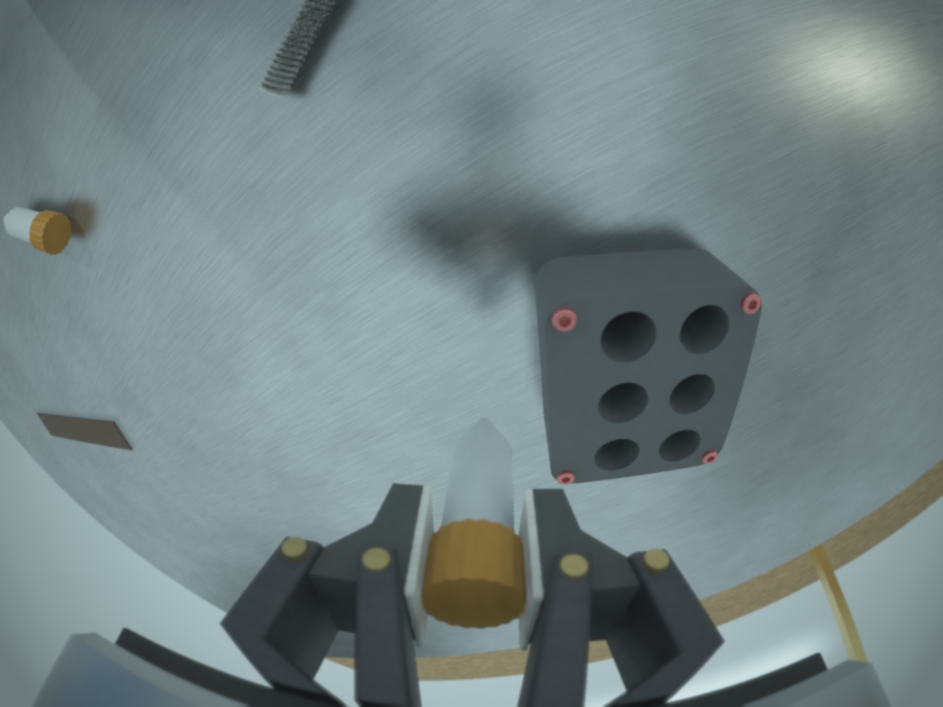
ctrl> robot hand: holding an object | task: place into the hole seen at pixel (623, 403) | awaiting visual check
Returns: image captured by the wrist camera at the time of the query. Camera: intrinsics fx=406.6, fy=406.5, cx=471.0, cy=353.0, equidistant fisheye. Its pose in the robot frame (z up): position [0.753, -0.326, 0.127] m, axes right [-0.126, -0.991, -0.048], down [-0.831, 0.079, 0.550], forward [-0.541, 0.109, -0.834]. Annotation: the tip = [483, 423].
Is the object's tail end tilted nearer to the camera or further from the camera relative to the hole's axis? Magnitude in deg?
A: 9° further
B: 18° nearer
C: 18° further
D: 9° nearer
D
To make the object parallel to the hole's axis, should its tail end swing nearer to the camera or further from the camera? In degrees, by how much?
further, 9°
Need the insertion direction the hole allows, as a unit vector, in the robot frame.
[0.00, 0.00, -1.00]
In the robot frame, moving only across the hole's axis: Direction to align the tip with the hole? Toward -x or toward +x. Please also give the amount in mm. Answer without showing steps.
-x, 1 mm
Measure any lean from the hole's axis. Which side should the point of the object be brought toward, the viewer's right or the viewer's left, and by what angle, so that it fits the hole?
The viewer's right, 2°
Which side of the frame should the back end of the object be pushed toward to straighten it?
Left
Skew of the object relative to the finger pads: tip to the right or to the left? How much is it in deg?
right, 1°
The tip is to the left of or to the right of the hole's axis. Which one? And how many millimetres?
left, 44 mm
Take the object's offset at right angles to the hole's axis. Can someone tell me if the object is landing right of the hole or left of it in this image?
It's landing left of it.
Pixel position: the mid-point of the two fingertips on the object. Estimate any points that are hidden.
[476, 523]
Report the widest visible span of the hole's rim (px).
52 px
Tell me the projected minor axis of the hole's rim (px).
38 px
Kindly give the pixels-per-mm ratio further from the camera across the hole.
2.3
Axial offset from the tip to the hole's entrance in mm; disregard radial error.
5 mm
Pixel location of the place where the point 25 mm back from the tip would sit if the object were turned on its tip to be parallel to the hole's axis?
[481, 488]
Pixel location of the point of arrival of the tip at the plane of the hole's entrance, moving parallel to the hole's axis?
[484, 412]
